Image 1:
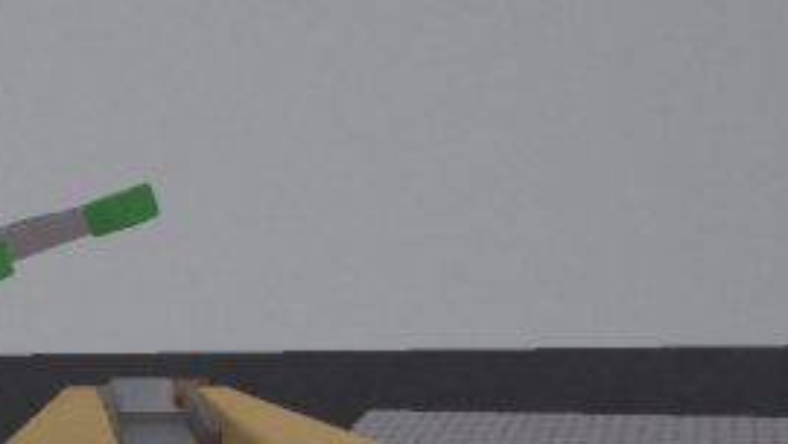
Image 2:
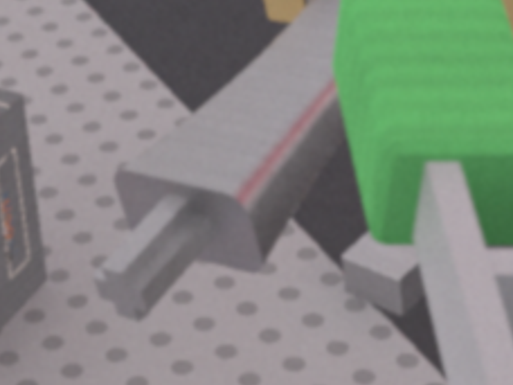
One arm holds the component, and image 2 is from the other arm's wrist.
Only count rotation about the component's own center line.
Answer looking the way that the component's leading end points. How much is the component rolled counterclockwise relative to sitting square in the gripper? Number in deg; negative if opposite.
+0.1

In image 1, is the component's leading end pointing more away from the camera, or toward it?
away
